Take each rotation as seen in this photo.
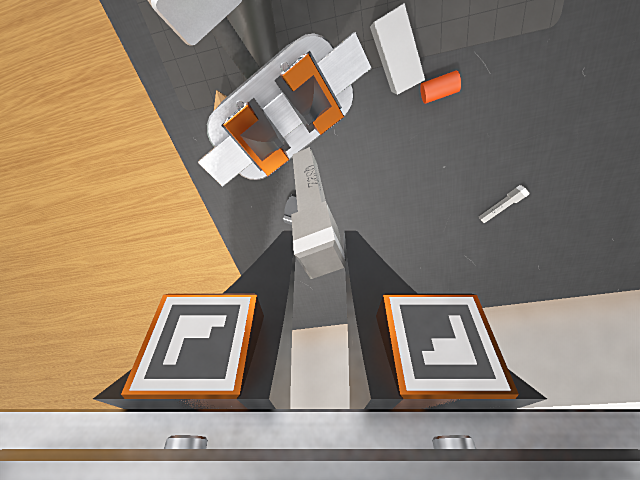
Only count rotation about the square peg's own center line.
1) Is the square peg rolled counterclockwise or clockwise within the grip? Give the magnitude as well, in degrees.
counterclockwise, 21°
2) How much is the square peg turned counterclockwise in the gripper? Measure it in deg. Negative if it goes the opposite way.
21
